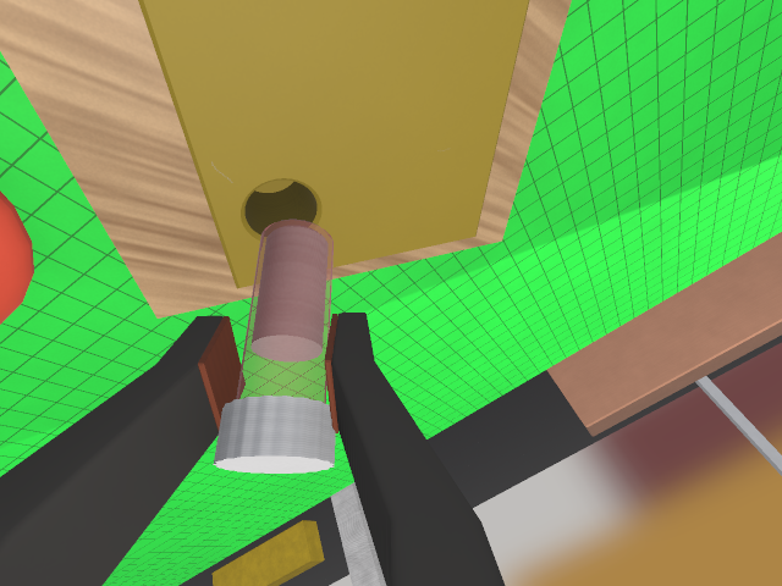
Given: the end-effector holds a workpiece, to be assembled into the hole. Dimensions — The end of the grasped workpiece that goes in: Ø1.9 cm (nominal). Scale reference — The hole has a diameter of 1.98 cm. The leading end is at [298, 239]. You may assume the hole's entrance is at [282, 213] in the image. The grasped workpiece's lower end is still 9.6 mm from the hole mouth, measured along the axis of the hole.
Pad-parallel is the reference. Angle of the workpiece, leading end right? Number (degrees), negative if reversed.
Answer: 0
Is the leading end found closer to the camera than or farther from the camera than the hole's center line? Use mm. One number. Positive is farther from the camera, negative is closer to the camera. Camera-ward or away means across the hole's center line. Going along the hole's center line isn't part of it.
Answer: 2
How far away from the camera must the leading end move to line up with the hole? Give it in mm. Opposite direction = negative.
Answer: -2
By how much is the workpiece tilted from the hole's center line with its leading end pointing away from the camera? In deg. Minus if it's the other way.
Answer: -11
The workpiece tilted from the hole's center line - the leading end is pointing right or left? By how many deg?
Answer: 18° right
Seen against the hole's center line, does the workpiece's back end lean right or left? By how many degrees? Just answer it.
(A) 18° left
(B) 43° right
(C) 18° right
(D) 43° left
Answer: A
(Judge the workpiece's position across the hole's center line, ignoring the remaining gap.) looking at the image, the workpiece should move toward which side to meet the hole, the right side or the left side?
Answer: the left side
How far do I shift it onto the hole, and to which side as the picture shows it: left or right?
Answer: 2 mm to the left
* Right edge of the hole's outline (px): [317, 204]
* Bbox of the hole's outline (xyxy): [245, 182, 318, 241]
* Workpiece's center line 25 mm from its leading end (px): [289, 324]
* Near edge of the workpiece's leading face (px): [290, 219]
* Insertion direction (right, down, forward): [-0.33, -0.71, 0.62]
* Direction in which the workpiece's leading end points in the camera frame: [-0.02, -0.87, 0.50]
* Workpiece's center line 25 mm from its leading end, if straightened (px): [319, 307]
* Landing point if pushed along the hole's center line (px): [291, 218]
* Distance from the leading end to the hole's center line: 3 mm
